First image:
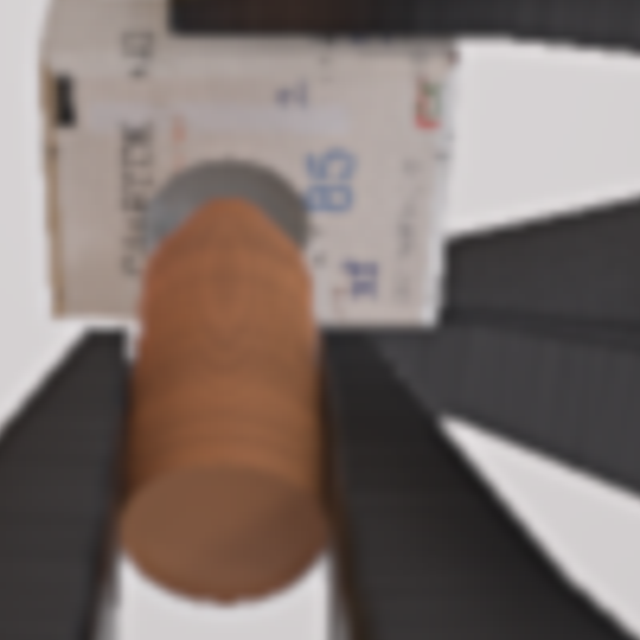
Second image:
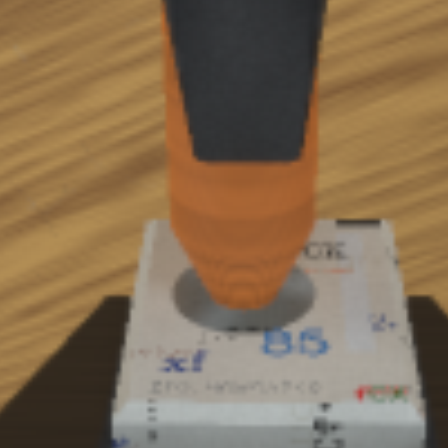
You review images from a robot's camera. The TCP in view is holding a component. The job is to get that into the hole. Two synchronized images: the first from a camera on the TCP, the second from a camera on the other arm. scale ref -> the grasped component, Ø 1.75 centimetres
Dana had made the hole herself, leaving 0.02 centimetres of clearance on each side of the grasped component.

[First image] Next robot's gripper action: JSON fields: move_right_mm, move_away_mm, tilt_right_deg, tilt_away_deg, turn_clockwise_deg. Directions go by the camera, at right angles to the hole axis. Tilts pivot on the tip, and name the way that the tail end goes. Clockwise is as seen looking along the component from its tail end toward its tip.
{"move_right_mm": 0.0, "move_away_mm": 0.0, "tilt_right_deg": 0, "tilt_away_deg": 0, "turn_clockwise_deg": 0}
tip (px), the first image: [227, 230]
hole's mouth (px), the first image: [227, 229]
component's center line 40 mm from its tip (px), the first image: [224, 491]
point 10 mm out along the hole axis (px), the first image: [226, 285]
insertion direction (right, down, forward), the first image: [-0.01, -0.45, 0.89]
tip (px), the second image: [243, 291]
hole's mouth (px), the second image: [243, 292]
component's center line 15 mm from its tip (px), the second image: [242, 185]
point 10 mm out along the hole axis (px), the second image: [243, 223]
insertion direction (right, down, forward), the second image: [0.00, 0.93, 0.38]
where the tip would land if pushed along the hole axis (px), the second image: [243, 292]
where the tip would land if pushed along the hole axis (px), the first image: [227, 229]

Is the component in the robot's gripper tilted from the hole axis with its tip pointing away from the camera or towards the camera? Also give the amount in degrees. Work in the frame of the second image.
0 deg
